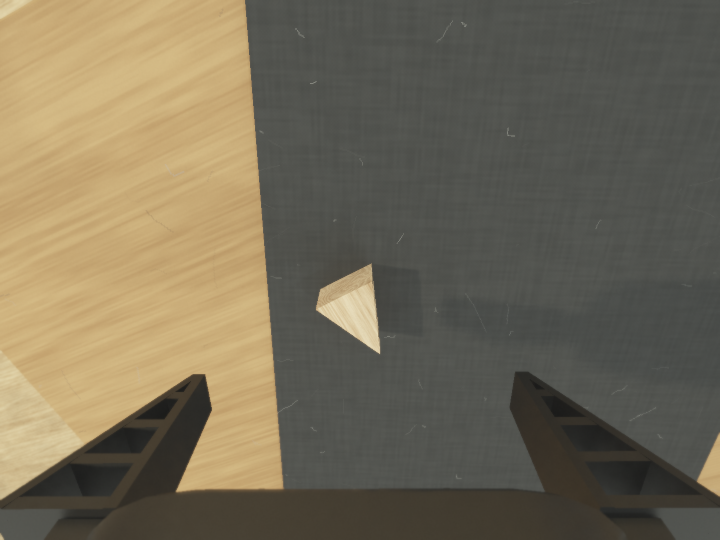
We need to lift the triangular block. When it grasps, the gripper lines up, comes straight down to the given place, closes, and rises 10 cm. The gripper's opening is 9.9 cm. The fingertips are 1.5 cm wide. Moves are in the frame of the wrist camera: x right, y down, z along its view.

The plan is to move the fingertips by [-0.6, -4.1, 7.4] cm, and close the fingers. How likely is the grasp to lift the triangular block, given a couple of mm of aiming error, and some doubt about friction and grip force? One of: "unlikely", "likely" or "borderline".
borderline
